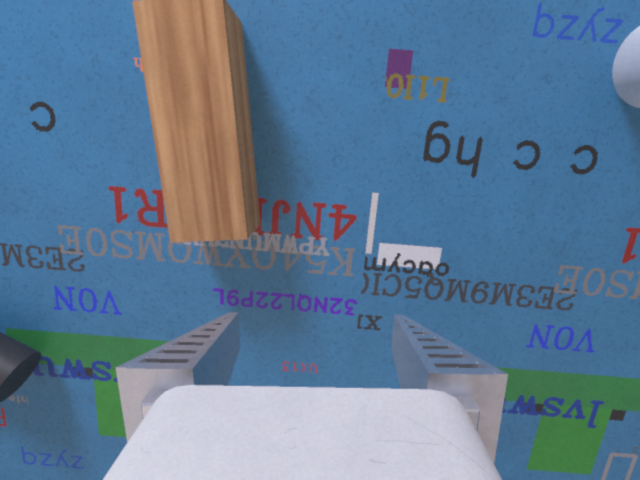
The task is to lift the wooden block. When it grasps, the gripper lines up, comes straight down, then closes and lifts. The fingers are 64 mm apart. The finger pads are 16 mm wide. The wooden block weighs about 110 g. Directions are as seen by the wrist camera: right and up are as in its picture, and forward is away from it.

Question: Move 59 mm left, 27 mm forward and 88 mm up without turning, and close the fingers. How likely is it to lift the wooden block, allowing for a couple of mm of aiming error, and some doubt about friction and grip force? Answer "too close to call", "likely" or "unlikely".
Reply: too close to call

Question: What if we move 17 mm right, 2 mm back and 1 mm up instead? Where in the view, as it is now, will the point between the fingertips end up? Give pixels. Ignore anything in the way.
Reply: (355, 329)

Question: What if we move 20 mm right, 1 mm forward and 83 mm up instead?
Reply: (363, 134)

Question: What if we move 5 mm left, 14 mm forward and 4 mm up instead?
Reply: (304, 313)

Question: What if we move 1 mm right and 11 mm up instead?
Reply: (316, 305)

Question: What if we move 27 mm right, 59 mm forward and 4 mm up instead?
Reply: (362, 298)

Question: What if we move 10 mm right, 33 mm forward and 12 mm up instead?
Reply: (336, 292)

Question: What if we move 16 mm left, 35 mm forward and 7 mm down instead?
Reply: (285, 327)

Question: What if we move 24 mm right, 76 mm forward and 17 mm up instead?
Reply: (356, 273)
